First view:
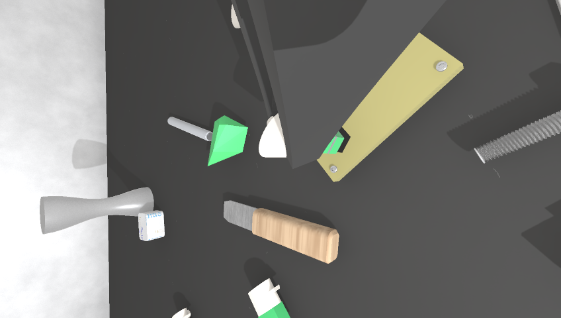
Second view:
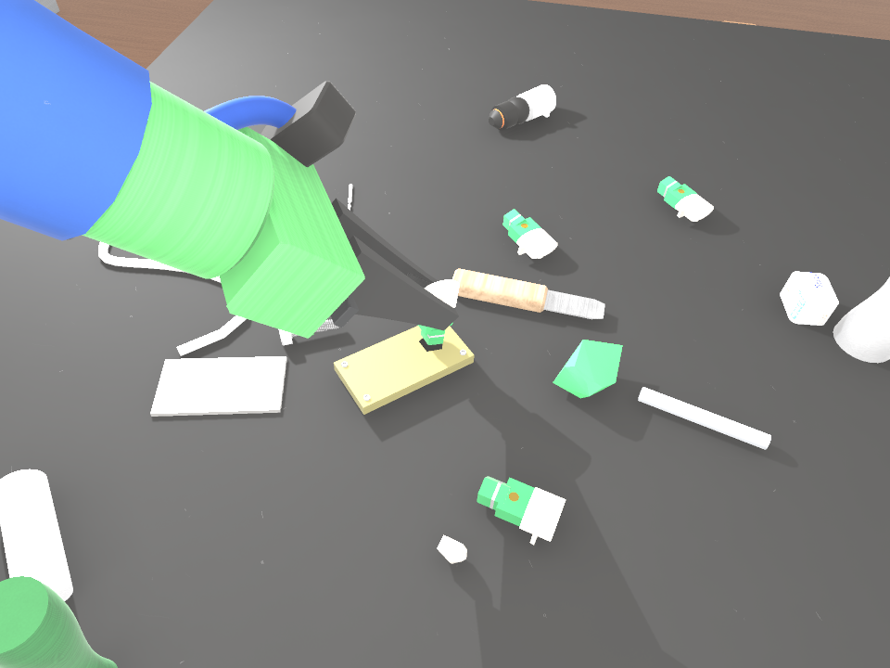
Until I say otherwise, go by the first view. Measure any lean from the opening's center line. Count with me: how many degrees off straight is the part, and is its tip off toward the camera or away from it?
4.3 degrees, toward the camera.
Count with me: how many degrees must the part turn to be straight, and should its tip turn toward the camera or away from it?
4.3 degrees, away from the camera.
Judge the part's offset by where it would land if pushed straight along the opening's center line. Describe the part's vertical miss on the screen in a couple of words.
Too far down
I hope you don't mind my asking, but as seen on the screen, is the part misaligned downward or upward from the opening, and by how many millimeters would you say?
Downward, 1.0 mm
